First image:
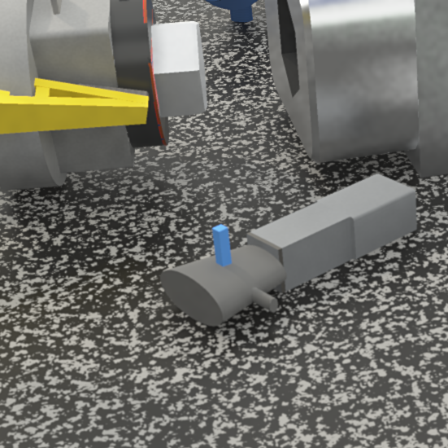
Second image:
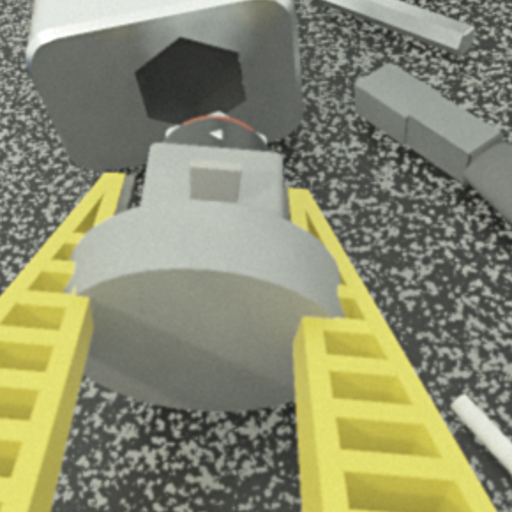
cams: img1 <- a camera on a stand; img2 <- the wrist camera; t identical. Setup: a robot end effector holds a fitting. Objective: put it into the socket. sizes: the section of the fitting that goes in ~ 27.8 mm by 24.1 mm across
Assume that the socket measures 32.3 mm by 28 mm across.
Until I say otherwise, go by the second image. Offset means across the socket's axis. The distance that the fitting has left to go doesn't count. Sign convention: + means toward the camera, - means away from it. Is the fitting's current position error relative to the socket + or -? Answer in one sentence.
The error is -.

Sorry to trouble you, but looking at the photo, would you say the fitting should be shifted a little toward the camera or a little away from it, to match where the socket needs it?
toward

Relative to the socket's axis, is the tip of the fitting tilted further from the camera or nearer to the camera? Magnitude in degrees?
nearer, 1°

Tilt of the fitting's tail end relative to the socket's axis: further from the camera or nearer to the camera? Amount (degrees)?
further, 1°

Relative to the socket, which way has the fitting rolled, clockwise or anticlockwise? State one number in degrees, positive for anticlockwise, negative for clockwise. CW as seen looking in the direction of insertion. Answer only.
-13

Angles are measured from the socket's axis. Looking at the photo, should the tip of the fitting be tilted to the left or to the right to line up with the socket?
To the left.
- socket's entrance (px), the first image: (288, 43)
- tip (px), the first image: (201, 66)
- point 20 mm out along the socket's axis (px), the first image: (215, 52)
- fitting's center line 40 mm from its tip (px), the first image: (52, 78)
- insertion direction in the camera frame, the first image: [0.97, -0.15, 0.19]
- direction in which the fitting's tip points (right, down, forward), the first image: [0.99, -0.09, 0.06]
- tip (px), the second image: (215, 151)
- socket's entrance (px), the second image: (191, 86)
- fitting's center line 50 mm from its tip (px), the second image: (201, 327)
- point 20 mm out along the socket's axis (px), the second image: (196, 136)
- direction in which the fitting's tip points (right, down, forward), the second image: [0.08, -0.78, 0.62]
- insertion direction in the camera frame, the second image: [-0.06, -0.76, 0.64]
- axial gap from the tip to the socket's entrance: 24.6 mm
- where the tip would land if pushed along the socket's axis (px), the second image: (207, 89)
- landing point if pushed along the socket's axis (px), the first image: (291, 55)

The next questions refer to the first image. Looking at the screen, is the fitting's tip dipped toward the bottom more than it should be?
Yes

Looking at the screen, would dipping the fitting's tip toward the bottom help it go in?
No
